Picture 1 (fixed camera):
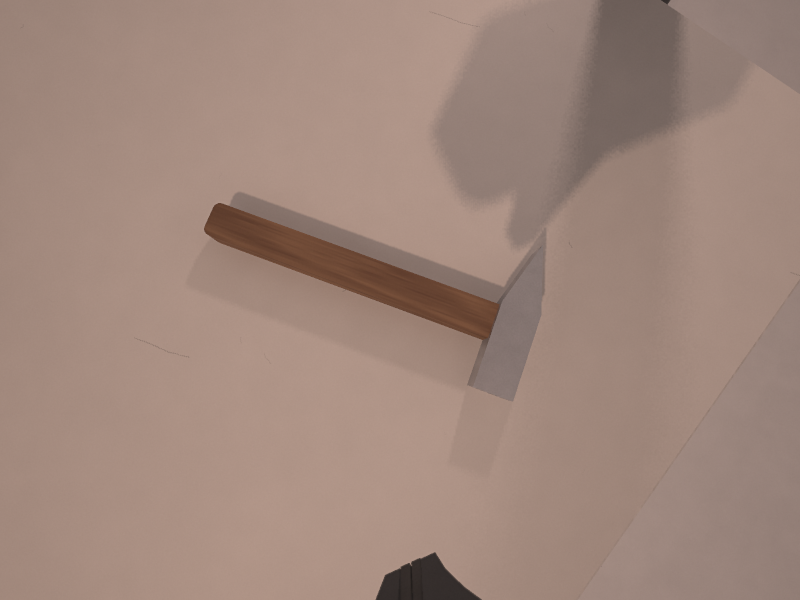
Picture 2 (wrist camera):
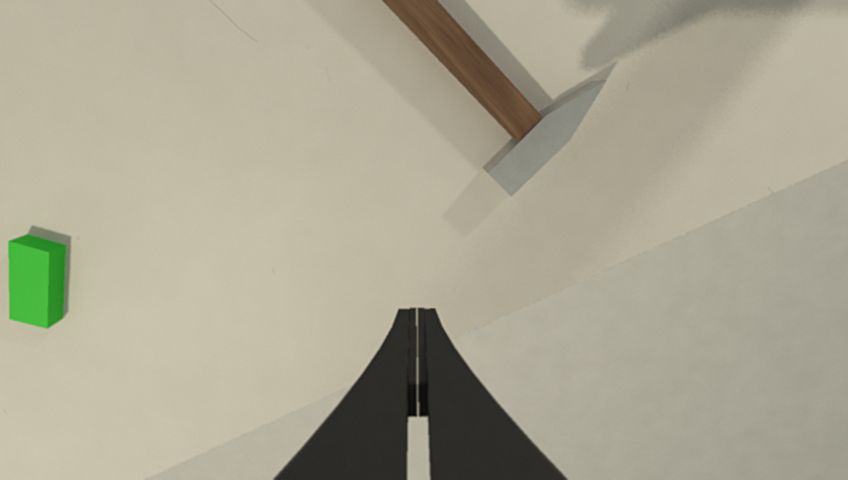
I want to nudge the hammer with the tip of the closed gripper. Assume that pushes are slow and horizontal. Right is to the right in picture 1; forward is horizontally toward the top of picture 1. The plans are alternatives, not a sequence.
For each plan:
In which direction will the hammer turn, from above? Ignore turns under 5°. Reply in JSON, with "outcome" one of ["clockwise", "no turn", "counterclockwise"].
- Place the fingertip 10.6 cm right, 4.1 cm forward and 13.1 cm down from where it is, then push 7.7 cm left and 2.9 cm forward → {"outcome": "no turn"}
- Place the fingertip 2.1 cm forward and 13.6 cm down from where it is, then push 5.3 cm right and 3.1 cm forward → {"outcome": "counterclockwise"}
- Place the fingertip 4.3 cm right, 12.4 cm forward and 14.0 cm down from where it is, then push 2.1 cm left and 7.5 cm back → {"outcome": "counterclockwise"}
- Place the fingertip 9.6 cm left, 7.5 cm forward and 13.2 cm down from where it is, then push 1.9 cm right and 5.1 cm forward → {"outcome": "clockwise"}
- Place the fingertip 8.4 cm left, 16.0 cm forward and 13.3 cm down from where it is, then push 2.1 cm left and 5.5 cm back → {"outcome": "counterclockwise"}
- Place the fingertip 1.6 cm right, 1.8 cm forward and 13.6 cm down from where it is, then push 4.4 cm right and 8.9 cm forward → {"outcome": "clockwise"}
